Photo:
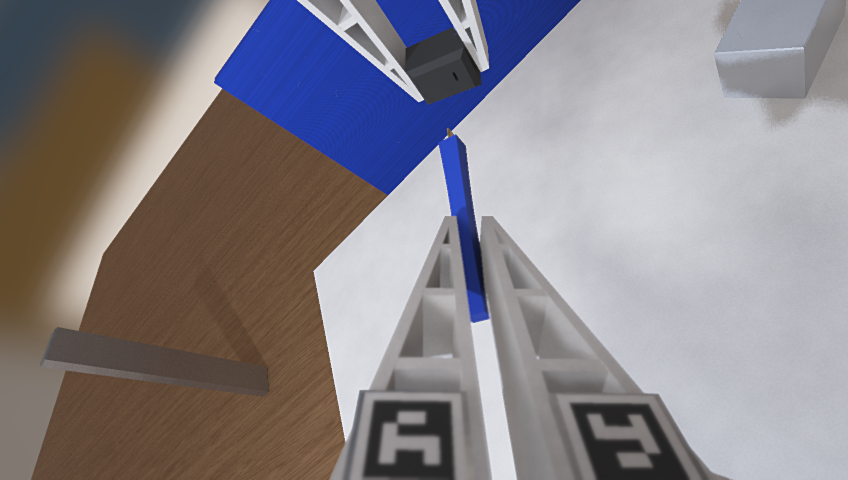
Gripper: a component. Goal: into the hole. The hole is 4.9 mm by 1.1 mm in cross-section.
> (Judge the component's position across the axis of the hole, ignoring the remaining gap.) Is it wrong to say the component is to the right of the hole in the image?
Yes

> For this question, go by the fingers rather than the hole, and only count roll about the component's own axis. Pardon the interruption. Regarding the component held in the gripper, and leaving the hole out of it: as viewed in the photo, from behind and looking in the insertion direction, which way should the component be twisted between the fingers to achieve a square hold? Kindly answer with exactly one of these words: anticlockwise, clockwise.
clockwise

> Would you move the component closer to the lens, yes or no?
Yes

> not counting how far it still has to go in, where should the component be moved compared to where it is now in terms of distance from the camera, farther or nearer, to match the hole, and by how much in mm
nearer, 2.5 mm

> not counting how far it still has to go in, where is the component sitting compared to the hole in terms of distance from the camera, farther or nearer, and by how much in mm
farther, 2.5 mm

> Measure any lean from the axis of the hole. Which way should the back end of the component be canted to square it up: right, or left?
It should be canted left.

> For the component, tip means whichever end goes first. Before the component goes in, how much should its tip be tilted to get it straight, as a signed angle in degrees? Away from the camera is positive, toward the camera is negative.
-2.0°

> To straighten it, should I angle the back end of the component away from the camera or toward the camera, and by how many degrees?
Away from the camera, 2.0 degrees

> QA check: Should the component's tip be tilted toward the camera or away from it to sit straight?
The tip should be tilted 2.0° toward the camera.
